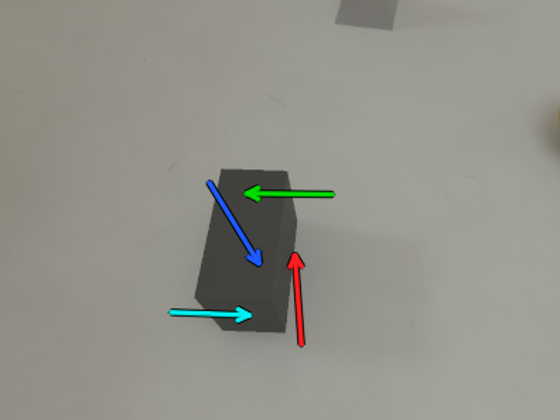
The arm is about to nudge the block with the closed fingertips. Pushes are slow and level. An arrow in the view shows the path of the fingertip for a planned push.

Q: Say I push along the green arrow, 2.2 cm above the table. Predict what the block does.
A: It slides, and turns counterclockwise by about 45° (seen from above).
